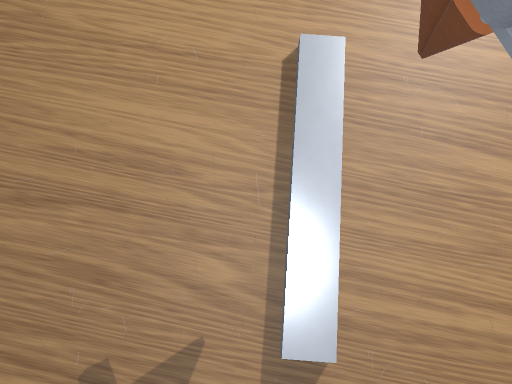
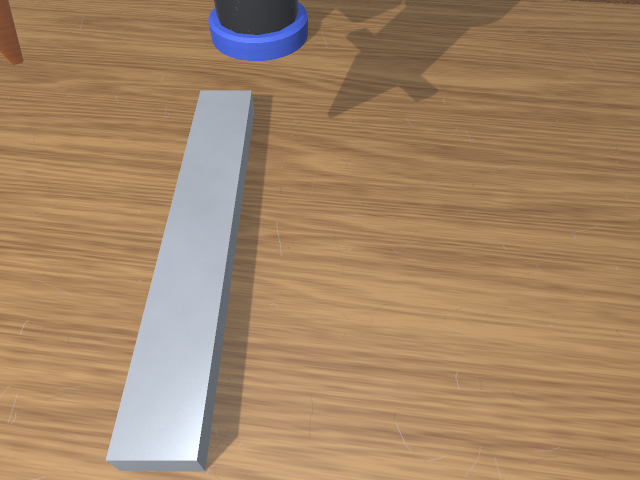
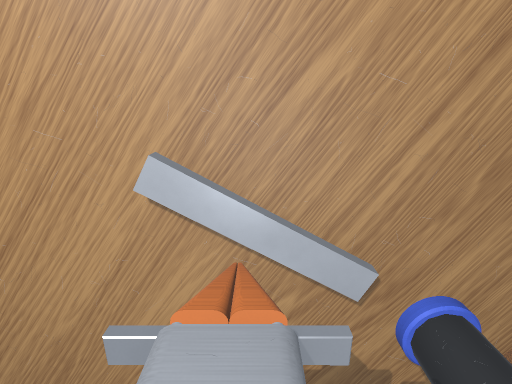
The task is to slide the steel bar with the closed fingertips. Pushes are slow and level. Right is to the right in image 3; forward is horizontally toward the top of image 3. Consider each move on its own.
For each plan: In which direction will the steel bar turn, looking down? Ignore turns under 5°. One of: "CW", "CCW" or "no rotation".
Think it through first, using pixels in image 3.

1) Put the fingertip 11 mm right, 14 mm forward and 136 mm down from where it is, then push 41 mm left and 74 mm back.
Center of mass: (261, 230)
Path: (257, 176) to (218, 245)
Looking along the push, its line passes 32 mm right of the center of mass.
Pushing on the right turns it counterclockwise.
Answer: CCW

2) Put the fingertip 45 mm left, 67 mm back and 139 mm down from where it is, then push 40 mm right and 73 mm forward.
Center of mass: (261, 230)
Path: (205, 249) to (241, 184)
Looking along the push, its line passes 42 mm left of the center of mass.
Pushing on the left turns it clockwise.
Answer: CW

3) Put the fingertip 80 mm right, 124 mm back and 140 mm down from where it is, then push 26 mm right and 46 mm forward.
Center of mass: (261, 230)
Path: (317, 294) to (344, 258)
Looking along the push, its line passes 95 mm right of the center of mass.
Pushing on the right turns it counterclockwise.
Answer: CCW

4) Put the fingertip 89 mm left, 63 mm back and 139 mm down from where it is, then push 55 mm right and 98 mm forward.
Center of mass: (261, 230)
Path: (163, 246) to (210, 154)
Looking along the push, its line passes 82 mm left of the center of mass.
Pushing on the left turns it clockwise.
Answer: CW

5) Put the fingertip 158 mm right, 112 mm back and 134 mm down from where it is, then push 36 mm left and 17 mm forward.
Center of mass: (261, 230)
Path: (390, 288) to (359, 274)
Looking along the push, its line passes 1 mm left of the center of mass.
That leaves almost no lever to turn it.
Answer: no rotation
